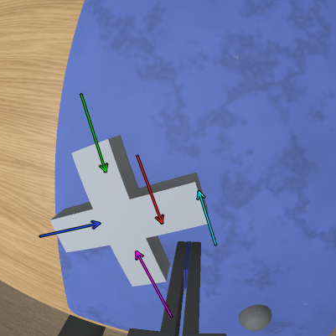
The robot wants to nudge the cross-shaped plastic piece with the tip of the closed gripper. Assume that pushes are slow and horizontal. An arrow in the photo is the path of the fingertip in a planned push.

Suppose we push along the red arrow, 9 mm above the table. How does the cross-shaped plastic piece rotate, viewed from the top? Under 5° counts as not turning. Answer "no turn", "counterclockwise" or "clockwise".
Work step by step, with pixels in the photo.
The push goes from (137, 155) to (161, 222).
In the photo, it goes mostly down.
The center of mass is at (123, 216).
The push's line passes right of the center of mass.
Pushing down, right of the center of mass, turns it clockwise.
Answer: clockwise
